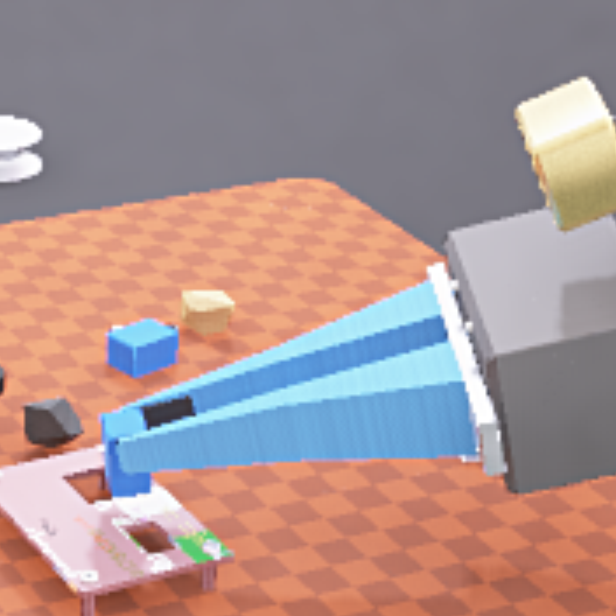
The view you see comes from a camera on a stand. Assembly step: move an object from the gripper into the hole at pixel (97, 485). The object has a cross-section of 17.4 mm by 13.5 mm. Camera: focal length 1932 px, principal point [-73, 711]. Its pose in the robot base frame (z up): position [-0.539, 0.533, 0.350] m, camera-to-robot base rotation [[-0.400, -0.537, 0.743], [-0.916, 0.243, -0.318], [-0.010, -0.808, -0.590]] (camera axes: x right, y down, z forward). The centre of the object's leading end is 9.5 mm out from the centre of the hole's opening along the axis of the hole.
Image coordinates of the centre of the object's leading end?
[128, 484]
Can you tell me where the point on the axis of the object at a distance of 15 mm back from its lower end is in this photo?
[125, 446]
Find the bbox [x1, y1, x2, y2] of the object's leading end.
[107, 469, 150, 499]
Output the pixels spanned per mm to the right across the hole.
2.9
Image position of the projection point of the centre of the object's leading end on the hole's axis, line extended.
[98, 461]
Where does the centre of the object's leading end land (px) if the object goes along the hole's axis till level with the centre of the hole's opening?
[127, 508]
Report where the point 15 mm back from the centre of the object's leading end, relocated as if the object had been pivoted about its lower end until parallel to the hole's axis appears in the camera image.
[130, 445]
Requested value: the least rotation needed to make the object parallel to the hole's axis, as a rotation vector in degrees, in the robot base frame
[7, 0, 0]
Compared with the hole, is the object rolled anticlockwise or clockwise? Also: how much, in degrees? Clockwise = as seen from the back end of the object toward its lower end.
Hard to tell from this view: probably between 30.0° clockwise and 2.0° anticlockwise. I'd look again from closer, or from another side.
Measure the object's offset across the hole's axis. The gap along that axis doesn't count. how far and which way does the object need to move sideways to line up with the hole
10.7 mm left
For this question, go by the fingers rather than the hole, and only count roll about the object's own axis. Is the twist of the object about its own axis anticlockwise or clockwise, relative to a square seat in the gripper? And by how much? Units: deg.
Hard to tell from this view: somewhere between 5.0° anticlockwise and 38.0° anticlockwise. A closer look or another angle would help.
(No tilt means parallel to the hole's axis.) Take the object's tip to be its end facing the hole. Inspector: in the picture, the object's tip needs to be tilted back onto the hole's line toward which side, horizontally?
Left
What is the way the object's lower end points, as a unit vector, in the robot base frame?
[-0.01, -0.13, -0.99]
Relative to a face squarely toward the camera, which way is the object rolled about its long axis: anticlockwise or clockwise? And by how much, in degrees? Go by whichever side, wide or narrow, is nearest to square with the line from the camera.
Hard to tell from this view: probably between 15.0° clockwise and 17.0° anticlockwise. I'd look again from closer, or from another side.
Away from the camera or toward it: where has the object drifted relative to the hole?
Toward it
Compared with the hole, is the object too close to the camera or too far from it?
Too close
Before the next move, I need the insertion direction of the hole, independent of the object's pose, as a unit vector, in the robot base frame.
[0.00, 0.00, -1.00]
